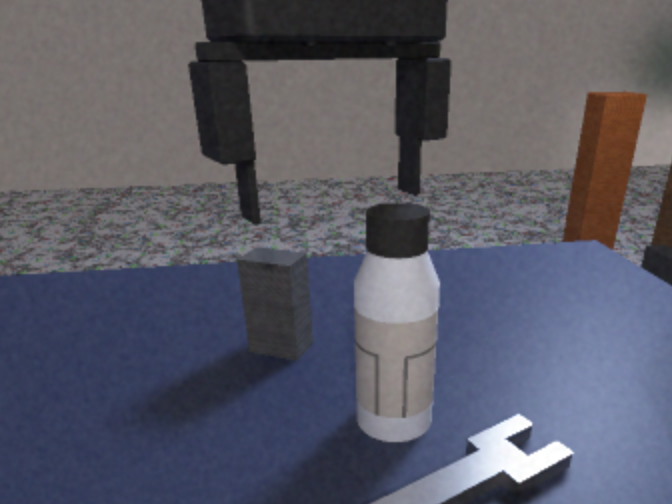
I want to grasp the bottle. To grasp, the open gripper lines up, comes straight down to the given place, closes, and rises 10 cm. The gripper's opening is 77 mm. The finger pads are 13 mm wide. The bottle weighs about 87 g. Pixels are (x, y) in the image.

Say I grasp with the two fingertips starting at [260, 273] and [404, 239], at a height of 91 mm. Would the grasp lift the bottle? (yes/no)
no
